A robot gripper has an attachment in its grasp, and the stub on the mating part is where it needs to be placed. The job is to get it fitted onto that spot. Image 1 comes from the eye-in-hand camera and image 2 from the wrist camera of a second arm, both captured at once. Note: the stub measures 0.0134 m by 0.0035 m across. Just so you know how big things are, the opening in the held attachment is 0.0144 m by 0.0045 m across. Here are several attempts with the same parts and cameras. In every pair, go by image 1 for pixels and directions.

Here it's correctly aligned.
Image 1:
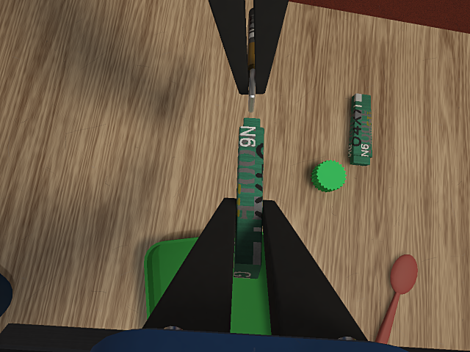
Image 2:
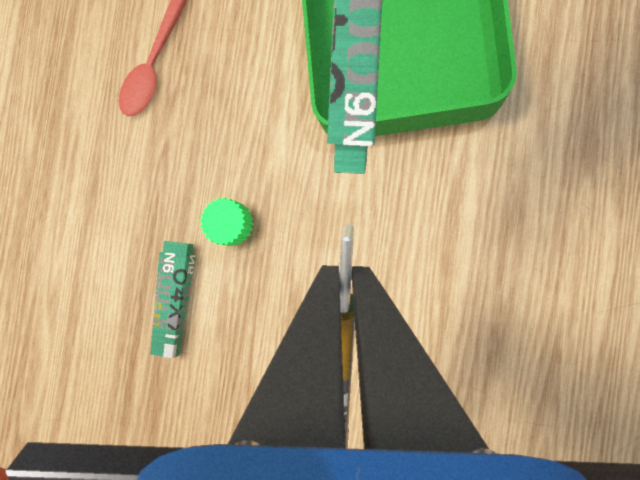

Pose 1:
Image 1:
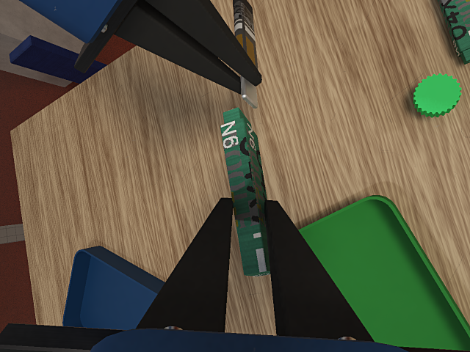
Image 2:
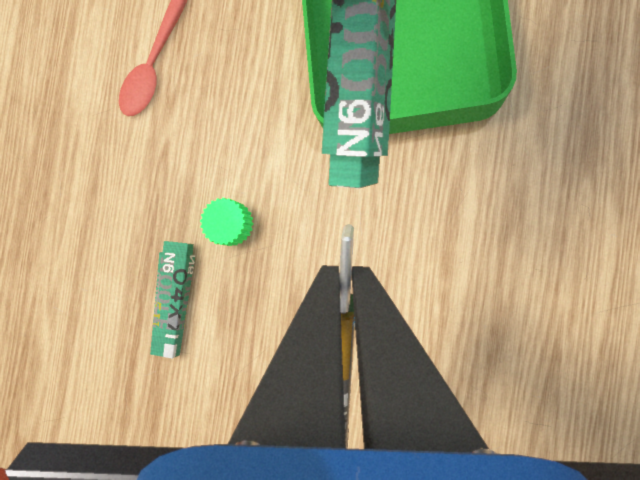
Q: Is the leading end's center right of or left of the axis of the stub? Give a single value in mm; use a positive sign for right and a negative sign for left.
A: -7.3
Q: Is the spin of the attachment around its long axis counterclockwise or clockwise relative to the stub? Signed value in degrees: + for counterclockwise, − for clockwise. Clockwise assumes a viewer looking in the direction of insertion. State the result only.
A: -15
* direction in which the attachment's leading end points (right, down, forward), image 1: [-0.13, -0.91, 0.39]

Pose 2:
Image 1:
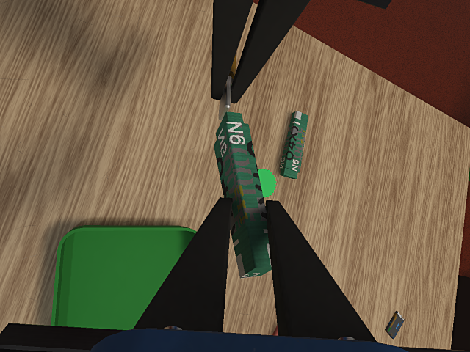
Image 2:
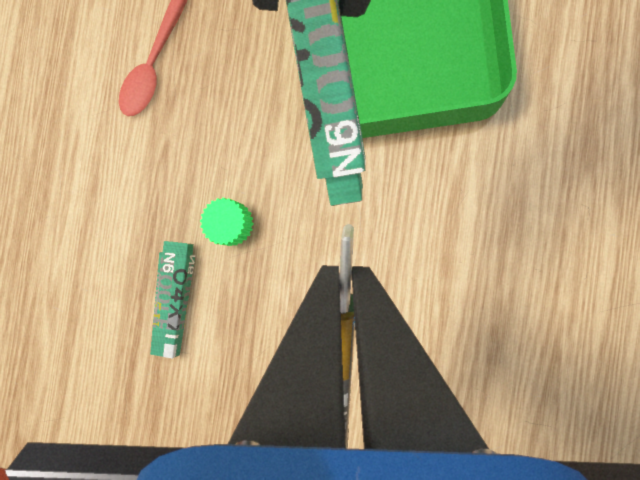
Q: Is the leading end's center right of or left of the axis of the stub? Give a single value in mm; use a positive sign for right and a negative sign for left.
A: +2.6
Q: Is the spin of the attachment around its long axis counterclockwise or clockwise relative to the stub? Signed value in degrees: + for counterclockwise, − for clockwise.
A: +2
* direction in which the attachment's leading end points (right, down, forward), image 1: [-0.17, -0.87, 0.47]

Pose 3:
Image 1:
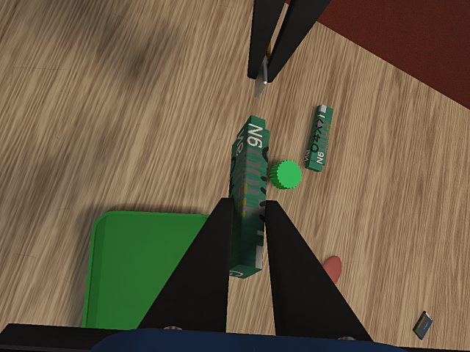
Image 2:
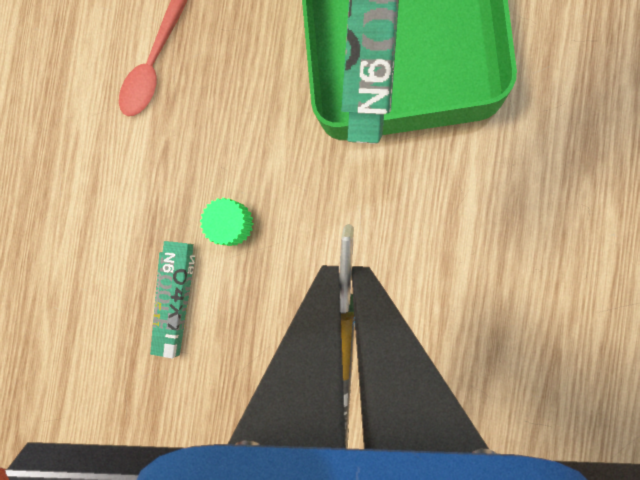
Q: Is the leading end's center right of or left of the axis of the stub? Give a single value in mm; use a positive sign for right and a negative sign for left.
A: -4.8
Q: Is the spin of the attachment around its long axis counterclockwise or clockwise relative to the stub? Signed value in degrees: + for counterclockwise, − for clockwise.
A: -4
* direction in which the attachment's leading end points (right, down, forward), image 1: [0.07, -0.83, 0.55]

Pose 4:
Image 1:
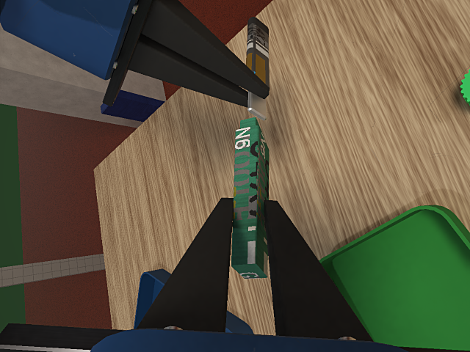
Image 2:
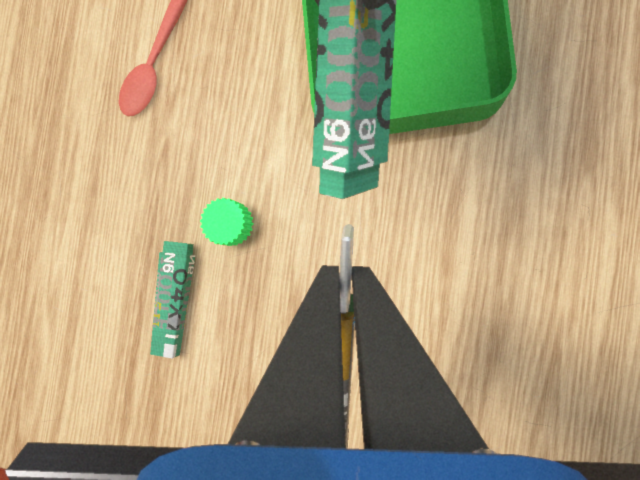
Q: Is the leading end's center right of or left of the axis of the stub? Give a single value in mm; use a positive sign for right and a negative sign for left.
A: -2.1
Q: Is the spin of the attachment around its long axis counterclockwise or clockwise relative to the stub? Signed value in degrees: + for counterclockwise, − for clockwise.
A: -32
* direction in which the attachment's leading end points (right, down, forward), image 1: [0.05, -0.81, 0.58]

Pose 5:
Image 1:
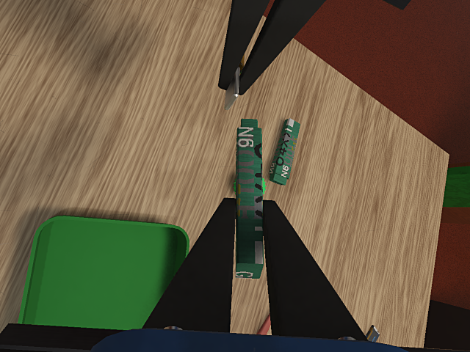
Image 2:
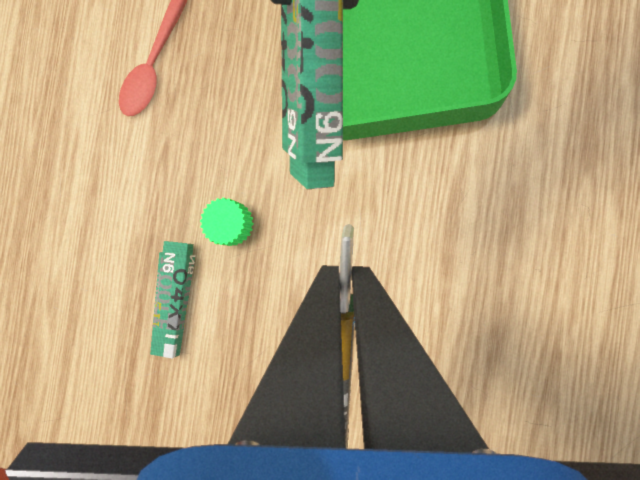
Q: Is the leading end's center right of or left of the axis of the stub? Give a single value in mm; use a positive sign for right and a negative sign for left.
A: +10.6
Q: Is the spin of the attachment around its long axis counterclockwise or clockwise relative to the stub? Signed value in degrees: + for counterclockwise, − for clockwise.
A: +26
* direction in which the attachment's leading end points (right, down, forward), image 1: [0.02, -0.81, 0.59]
